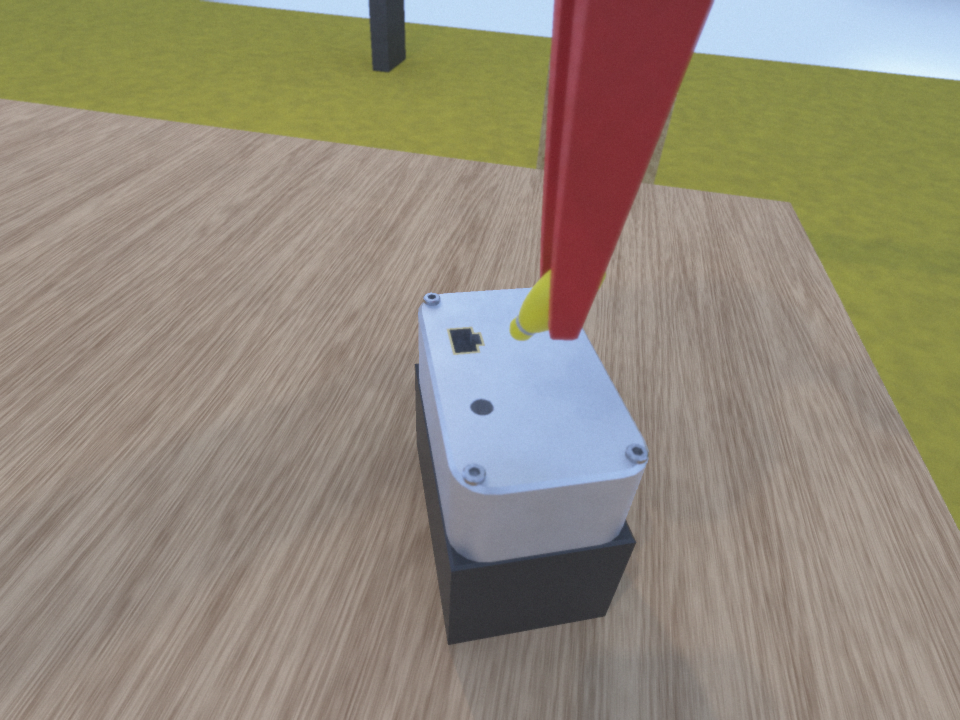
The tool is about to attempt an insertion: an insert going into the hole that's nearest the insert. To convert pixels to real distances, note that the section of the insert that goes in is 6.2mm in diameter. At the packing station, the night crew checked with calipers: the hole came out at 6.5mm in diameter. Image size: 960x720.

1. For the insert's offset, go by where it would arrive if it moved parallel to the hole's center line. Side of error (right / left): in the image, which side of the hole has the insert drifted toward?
Right
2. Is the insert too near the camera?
Yes
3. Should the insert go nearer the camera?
No
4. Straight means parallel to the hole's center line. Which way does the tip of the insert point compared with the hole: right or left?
Left
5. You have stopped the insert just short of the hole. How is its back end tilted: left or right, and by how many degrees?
Right, 27°
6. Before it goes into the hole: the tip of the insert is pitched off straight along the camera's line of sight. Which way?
Away from the lens
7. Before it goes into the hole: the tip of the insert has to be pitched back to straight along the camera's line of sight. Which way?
Toward the lens
